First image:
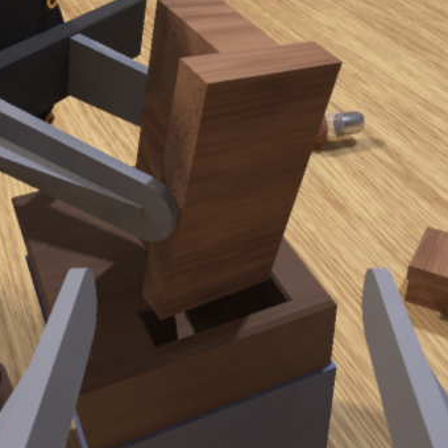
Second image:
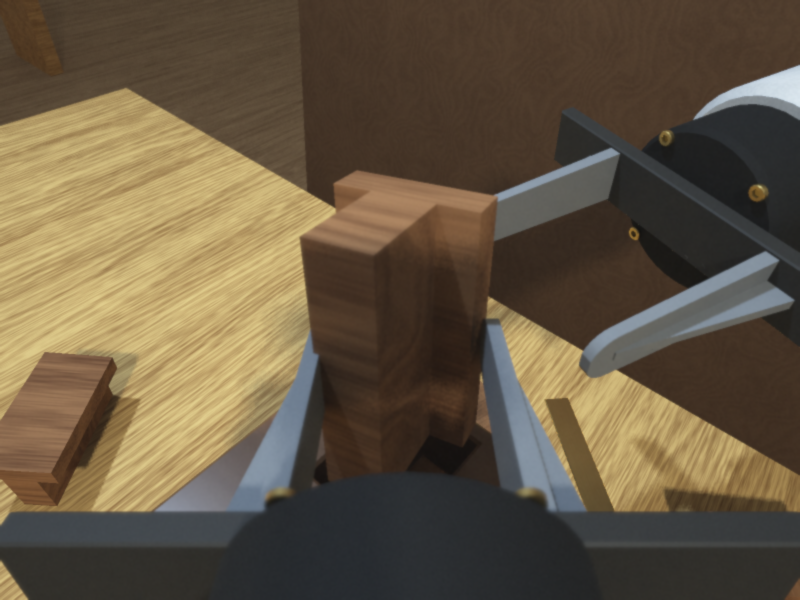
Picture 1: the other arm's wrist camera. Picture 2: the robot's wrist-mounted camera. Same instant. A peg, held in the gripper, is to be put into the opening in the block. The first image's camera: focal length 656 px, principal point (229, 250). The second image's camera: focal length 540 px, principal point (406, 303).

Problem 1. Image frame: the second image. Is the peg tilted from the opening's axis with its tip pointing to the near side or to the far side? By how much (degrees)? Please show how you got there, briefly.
Tip at (390, 443)
50 mm back along its center line: (386, 295)
If it were straight, that would be at (405, 326)
The difference has a component of 31.7 px to the far side
At about 3.14 px/mm, that's 31.7 / 3.14 = 10.1 mm
Its tail end leans asin(10.1 / 50) = 12° that way, so its tip points to the near side
Answer: 12° to the near side
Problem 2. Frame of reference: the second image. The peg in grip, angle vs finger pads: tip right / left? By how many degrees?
0°
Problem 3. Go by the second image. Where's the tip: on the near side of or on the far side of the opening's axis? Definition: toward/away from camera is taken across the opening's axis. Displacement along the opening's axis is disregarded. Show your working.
The second image: tip at (390, 443), opening at (383, 446)
The first image: tip at (182, 256), opening at (197, 276)
Let g be the gap along the axis, d the offset away from the second image's camera, and s the offset to the right in the second image
s ≈ 1.9 mm
In the second image it looks 1.0 mm out along the axis: 0.5 g + 0.86 d - 0.01 s = 1.0
In the first image it looks 6.2 mm out along the axis: 0.73 g - 0.41 d - 0.55 s = 6.2
Solving: g = 8.0 mm, d = -3.5 mm
Answer: near side
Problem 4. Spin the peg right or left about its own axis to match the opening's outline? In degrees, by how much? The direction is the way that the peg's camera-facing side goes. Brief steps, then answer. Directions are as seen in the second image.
Across its tip, its midline runs from (335, 421) to (450, 468)
Matched to the opening, that would run from (343, 414) to (443, 477)
So it's rolled about 12° right
Answer: 12° left
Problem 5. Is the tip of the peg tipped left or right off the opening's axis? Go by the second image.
right
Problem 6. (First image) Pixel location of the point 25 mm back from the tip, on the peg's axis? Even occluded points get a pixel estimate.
(196, 191)
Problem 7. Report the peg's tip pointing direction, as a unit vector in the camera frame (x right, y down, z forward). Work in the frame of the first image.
[-0.20, 0.72, 0.66]
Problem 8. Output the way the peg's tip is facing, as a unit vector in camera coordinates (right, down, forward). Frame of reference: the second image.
[0.00, 0.84, 0.54]
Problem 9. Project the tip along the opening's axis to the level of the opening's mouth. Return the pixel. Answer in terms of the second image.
(388, 457)
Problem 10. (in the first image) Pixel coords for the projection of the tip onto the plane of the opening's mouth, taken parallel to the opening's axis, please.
(184, 275)
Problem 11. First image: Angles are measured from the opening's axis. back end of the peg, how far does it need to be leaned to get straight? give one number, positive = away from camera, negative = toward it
+2°
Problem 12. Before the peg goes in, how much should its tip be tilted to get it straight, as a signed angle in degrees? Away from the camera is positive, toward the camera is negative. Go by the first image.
-2°
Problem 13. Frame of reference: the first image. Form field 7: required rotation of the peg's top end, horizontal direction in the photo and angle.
Left, 13°
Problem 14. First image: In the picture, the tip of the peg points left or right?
left
